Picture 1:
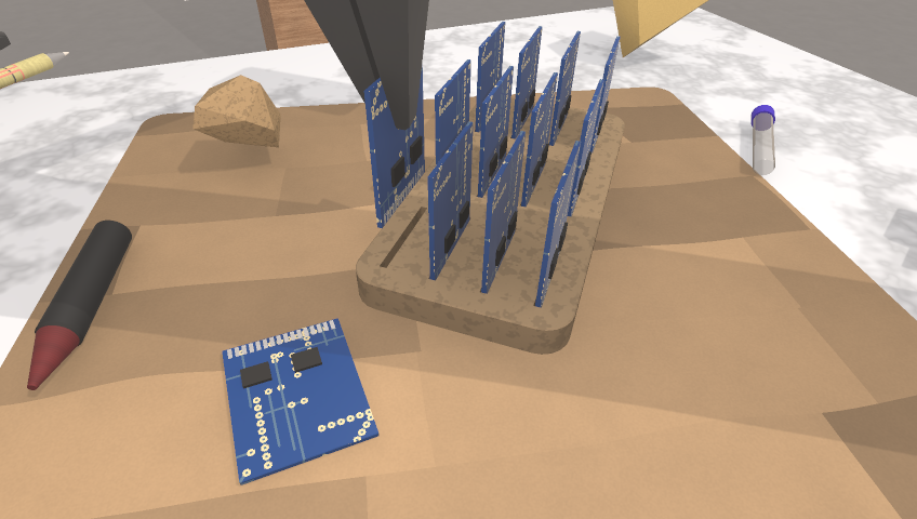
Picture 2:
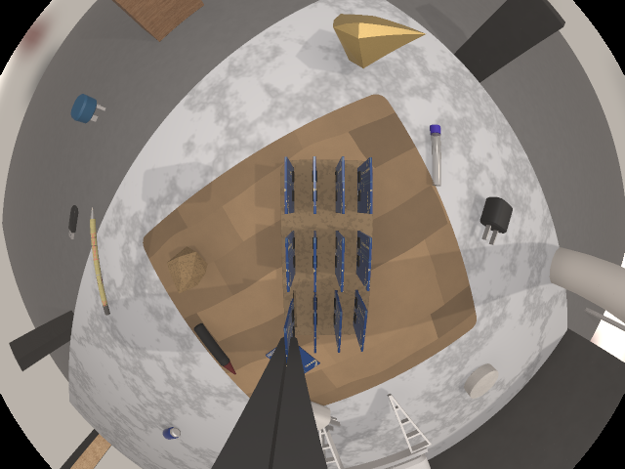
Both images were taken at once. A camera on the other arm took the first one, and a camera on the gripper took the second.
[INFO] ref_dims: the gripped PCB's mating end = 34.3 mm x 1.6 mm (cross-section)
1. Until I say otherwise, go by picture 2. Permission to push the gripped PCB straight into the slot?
Yes. It's lined up and straight, so push it straight in.
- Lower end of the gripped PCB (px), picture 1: (402, 198)
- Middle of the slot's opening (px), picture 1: (405, 235)
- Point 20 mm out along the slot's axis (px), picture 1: (401, 186)
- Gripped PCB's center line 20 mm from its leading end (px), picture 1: (399, 143)
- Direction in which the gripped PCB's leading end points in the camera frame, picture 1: [-0.02, 0.75, 0.66]
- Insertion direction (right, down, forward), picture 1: [-0.01, 0.75, 0.66]
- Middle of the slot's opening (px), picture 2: (295, 309)
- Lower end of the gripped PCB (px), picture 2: (293, 318)
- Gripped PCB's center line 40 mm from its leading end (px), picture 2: (287, 348)
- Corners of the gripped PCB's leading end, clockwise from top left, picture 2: (291, 298), (293, 298), (295, 336), (293, 336)
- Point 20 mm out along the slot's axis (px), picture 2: (292, 321)
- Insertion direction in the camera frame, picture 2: [0.01, -0.12, 0.99]
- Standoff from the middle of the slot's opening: 15.2 mm
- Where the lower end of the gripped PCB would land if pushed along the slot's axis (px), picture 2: (295, 309)
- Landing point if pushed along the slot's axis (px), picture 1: (405, 235)
